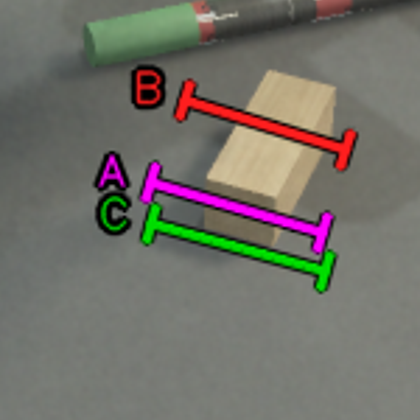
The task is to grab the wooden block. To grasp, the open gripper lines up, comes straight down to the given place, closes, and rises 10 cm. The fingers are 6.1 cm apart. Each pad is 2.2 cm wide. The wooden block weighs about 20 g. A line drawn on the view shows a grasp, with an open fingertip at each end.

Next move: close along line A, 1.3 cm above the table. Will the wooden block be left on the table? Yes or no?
No
